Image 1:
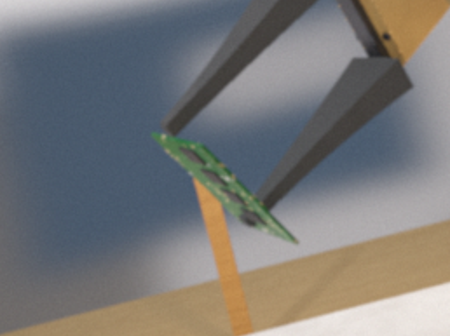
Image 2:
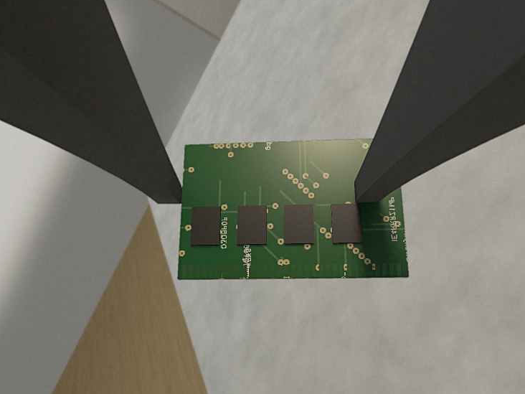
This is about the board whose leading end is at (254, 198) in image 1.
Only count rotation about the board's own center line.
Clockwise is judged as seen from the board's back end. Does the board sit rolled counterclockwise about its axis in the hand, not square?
no
